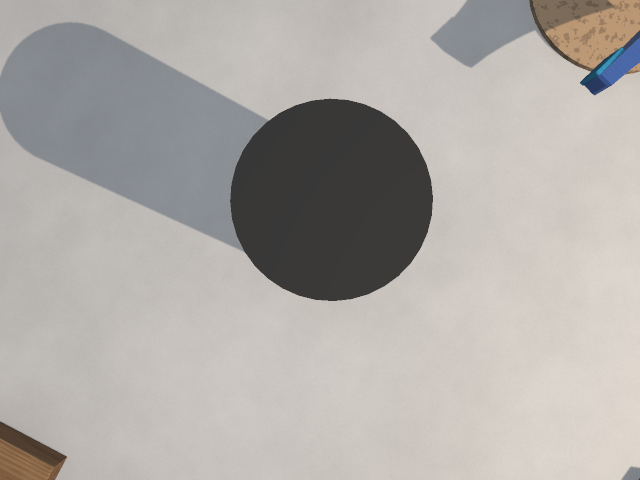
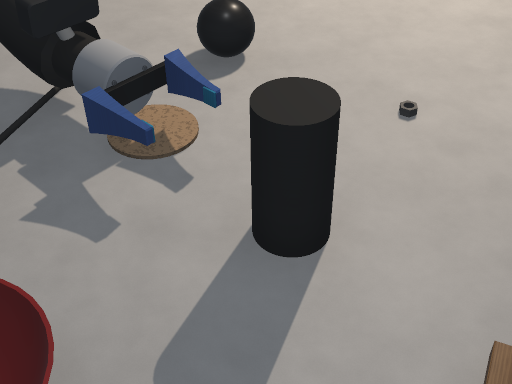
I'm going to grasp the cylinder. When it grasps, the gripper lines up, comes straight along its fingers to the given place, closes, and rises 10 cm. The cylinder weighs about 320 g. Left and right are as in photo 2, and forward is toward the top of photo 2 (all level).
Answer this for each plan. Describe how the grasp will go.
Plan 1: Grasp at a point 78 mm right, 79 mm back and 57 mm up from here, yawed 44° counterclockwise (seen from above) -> It's held firmly, and lifts cleanly.
